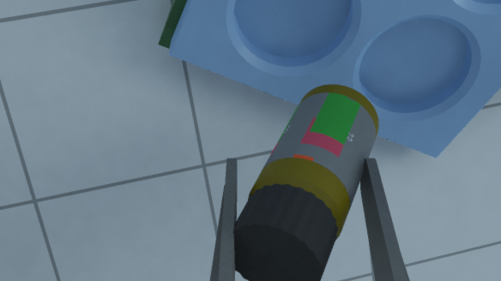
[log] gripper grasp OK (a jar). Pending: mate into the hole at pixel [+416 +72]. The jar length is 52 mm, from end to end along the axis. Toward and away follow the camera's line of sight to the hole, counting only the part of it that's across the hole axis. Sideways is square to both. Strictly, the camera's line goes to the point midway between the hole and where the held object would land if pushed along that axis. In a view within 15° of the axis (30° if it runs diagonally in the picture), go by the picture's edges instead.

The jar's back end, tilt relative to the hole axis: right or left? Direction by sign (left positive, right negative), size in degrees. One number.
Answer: +19

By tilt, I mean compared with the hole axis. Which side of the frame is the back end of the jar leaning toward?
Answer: Left

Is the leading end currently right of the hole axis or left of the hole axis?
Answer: left

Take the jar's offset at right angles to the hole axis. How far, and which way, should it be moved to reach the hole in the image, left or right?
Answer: 22.0 mm right

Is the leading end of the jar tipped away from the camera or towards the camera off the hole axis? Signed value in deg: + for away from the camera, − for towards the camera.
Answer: +9
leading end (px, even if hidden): (339, 116)
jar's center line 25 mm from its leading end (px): (311, 176)
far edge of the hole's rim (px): (424, 114)
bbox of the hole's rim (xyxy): [360, 21, 473, 116]
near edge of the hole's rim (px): (406, 25)
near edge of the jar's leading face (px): (332, 87)
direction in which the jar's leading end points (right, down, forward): [0.35, -0.64, 0.68]

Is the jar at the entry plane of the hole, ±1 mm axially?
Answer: no
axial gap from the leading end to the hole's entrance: 16.8 mm
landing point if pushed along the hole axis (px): (333, 79)
